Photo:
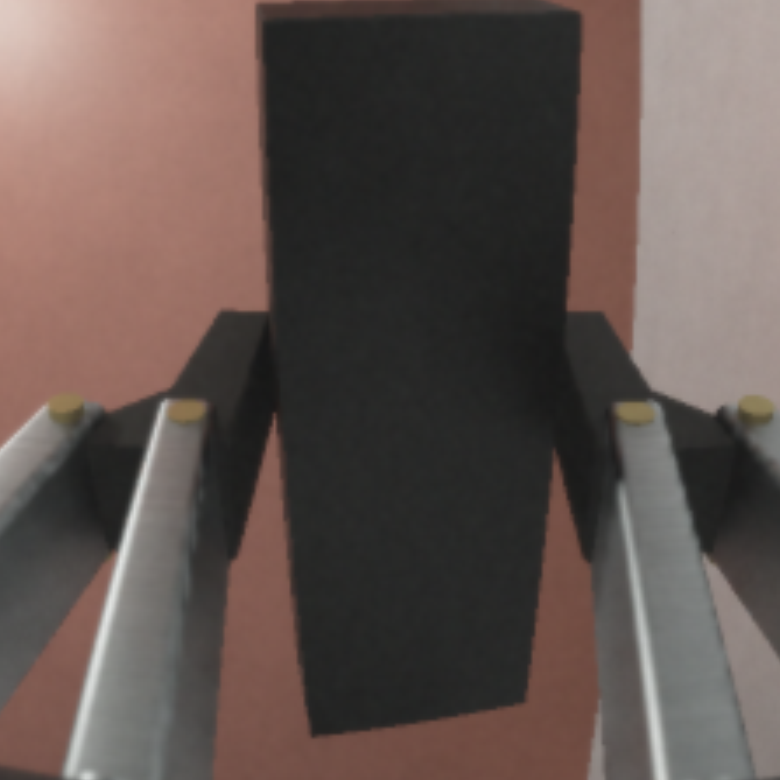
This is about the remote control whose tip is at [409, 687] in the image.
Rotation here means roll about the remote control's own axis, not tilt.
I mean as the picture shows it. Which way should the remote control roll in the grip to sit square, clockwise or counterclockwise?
Clockwise
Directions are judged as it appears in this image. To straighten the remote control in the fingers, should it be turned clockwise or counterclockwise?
Clockwise
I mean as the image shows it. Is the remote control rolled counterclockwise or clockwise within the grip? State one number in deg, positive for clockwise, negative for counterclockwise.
-12.4
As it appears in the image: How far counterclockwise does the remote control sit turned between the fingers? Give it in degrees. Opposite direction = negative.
+12.4
